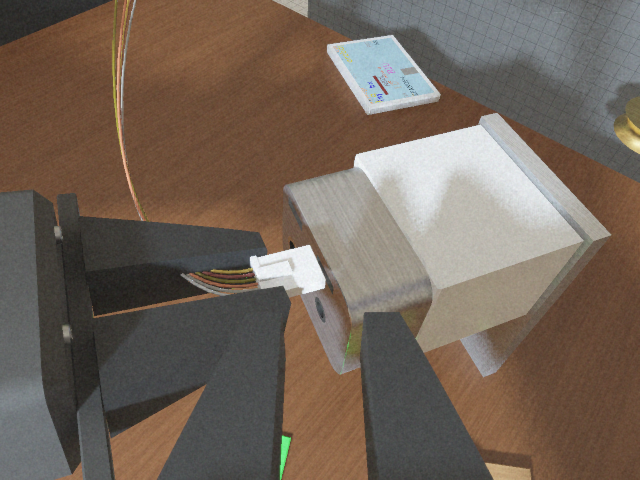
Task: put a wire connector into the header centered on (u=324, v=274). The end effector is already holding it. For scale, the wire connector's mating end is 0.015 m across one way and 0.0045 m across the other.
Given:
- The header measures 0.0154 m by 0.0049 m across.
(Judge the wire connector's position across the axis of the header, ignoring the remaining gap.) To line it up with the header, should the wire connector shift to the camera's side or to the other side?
the other side

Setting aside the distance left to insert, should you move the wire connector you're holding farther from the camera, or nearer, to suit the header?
Farther

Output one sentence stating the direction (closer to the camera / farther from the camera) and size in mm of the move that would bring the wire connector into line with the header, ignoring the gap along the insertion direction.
Move it 18.3 mm farther from the camera.

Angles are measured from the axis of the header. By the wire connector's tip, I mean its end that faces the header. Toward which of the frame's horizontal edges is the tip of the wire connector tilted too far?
Toward the bottom edge

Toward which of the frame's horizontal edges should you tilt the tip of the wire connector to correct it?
Toward the top edge

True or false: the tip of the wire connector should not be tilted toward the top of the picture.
False

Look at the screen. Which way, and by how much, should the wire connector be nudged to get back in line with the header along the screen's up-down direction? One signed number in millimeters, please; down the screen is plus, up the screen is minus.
+3.5 mm
